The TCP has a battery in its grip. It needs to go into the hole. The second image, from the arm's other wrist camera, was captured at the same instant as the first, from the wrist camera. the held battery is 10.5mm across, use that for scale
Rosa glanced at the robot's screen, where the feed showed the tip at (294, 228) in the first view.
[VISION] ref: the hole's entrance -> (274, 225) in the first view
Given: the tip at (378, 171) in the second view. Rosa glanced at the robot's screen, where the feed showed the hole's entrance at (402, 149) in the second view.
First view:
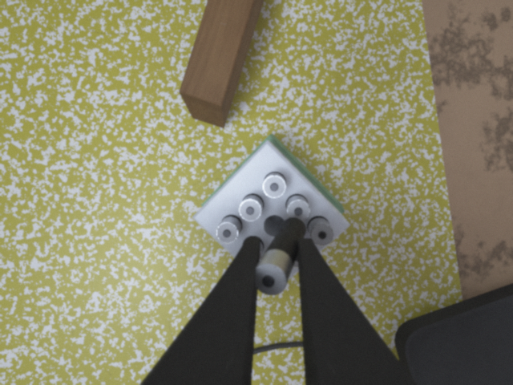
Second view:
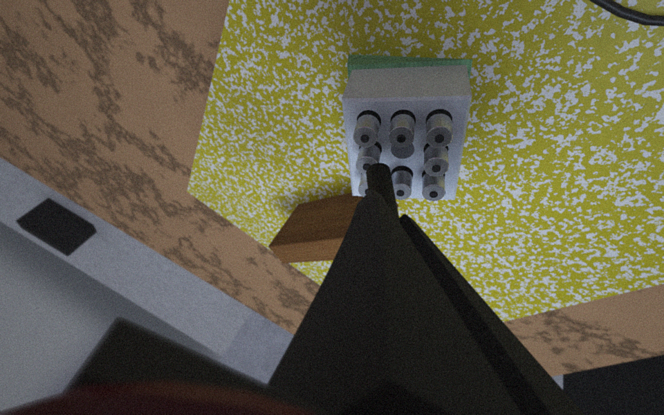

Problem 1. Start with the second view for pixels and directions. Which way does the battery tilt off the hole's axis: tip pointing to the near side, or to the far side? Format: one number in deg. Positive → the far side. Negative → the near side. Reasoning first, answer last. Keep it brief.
Tip at (378, 171)
10 mm back along its center line: (380, 187)
If it were straight, that would be at (375, 186)
The difference has a component of 1.2 px to the far side
At about 1.81 px/mm, that's 1.2 / 1.81 = 0.7 mm
Its back end leans asin(0.7 / 10) = 4° that way, so its tip points to the near side
=> -4
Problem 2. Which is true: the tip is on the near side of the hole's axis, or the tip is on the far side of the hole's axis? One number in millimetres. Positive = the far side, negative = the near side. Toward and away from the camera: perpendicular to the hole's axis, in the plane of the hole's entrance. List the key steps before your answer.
The second view: tip at (378, 171), hole at (402, 149)
The first view: tip at (294, 228), hole at (274, 225)
Let g be the gap along the axis, d the offset away from the second view's camera, and s the offset to the right in the second view
s ≈ -9.6 mm
In the second view it looks 10.0 mm out along the axis: 0.57 g + 0.82 d + 0.04 s = 10.0
In the first view it looks 0.5 mm out along the axis: 0.27 g - 0.71 d + 0.65 s = 0.5
Solving: g = 20.6 mm, d = -1.7 mm
=> -1.7
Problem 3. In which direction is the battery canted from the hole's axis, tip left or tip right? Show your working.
Tip at (378, 171)
10 mm back along its center line: (380, 187)
If it were straight, that would be at (375, 186)
The difference has a component of 5.1 px right
At about 2.42 px/mm, that's 5.1 / 2.42 = 2.1 mm
Its back end leans asin(2.1 / 10) = 12° that way, so its tip points left
=> Left
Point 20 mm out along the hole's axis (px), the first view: (273, 238)
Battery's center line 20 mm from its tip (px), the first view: (284, 247)
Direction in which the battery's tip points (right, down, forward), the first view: [0.28, -0.25, 0.93]
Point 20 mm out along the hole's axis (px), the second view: (400, 176)
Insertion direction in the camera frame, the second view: [0.20, -0.70, 0.69]
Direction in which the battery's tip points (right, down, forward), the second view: [-0.02, -0.75, 0.66]
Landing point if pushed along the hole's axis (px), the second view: (382, 144)
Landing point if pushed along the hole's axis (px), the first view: (292, 217)
